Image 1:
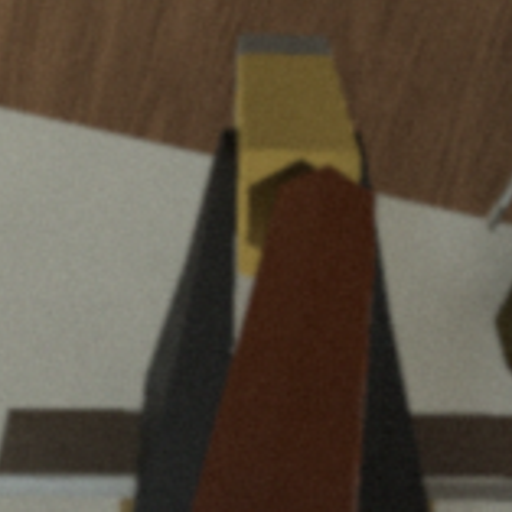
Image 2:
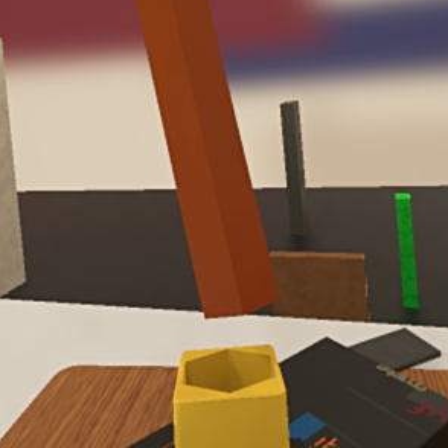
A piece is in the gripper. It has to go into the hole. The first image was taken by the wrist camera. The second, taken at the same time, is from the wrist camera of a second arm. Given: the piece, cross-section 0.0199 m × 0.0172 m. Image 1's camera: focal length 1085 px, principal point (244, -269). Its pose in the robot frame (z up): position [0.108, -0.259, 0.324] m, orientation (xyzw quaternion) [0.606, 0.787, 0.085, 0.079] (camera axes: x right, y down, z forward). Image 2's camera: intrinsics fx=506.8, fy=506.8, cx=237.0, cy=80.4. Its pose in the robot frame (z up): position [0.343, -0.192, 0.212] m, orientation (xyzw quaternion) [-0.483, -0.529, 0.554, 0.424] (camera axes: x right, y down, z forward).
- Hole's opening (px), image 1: (299, 215)
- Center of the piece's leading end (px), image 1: (326, 218)
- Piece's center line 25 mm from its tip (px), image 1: (313, 298)
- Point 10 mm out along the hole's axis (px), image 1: (303, 244)
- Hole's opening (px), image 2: (228, 368)
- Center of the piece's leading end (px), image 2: (241, 303)
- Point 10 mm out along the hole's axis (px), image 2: (225, 320)
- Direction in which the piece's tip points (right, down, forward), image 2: [0.23, 0.96, -0.14]
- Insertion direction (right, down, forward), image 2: [0.06, 0.99, -0.14]
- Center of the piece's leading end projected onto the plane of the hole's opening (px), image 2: (244, 356)
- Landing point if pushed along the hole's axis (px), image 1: (320, 185)
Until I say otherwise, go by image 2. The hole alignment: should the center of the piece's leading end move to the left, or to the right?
Left
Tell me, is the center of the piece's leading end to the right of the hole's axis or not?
Yes
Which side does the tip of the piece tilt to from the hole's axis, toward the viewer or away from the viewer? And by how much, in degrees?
Toward, 0.8°
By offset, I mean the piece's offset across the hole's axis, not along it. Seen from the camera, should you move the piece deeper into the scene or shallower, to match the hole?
Shallower
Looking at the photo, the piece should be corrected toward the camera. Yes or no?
Yes
